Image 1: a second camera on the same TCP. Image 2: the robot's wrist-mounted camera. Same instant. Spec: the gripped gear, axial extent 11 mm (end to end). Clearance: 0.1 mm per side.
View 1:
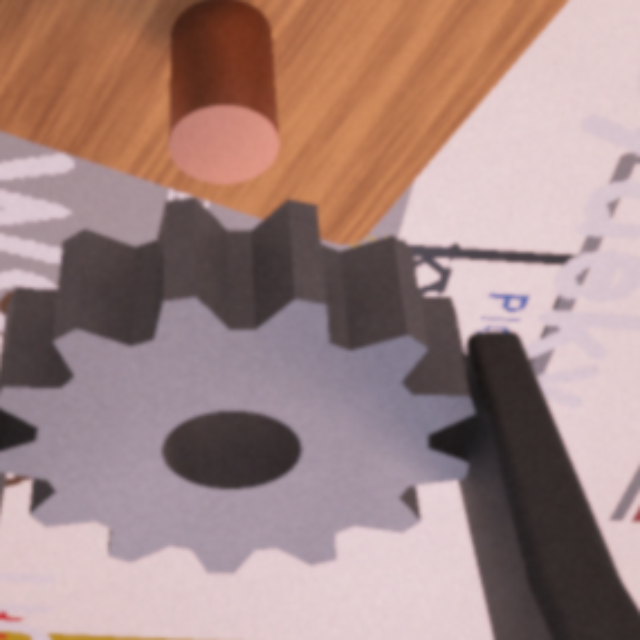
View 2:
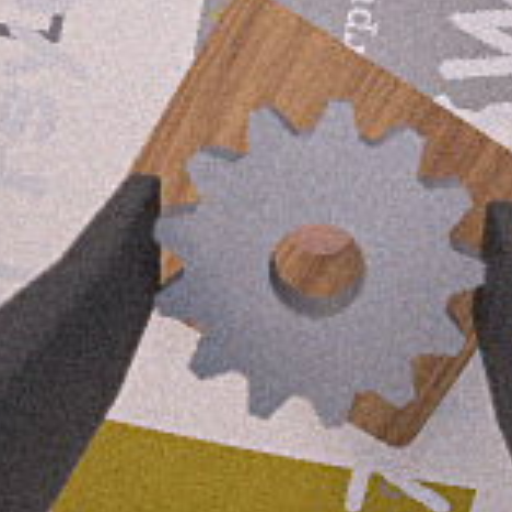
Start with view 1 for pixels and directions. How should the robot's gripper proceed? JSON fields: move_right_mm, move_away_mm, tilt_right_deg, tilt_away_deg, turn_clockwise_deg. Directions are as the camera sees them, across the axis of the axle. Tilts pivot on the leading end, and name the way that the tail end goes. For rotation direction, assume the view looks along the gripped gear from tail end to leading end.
{"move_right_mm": 0.0, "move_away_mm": 0.0, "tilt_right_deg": 0, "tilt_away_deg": 0, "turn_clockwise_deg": 0}
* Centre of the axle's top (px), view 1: (223, 145)
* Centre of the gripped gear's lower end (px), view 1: (229, 352)
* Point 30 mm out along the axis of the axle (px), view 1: (229, 365)
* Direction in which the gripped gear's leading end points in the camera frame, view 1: [0.00, -0.66, 0.75]
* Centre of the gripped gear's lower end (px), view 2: (318, 253)
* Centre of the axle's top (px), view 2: (321, 219)
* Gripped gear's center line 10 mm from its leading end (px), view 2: (317, 269)
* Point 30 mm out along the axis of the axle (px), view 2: (318, 256)
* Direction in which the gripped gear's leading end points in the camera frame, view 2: [0.04, -0.15, 0.99]
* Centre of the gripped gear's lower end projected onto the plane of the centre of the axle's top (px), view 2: (321, 219)
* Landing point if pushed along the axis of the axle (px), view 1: (224, 145)
